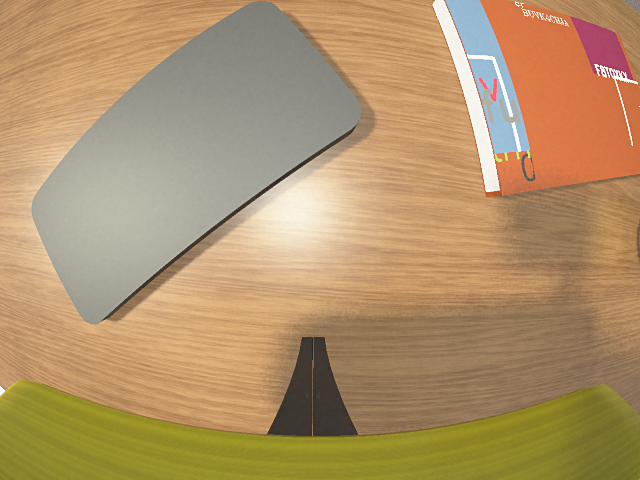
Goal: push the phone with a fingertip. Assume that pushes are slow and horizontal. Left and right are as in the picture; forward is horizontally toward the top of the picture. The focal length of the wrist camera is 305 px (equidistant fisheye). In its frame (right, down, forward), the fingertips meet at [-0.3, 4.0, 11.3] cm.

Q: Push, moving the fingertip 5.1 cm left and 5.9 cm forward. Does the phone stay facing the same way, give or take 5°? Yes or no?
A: Yes

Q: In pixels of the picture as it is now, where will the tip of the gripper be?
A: [181, 190]
